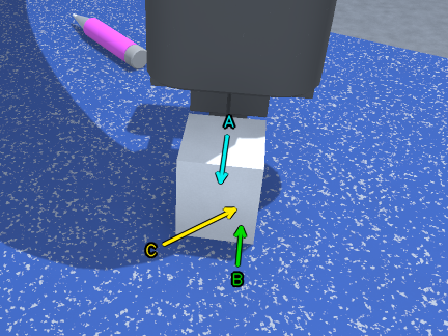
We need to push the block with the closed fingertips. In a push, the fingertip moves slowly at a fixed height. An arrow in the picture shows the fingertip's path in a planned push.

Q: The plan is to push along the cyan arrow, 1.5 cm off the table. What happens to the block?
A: It slides along with almost no turn.
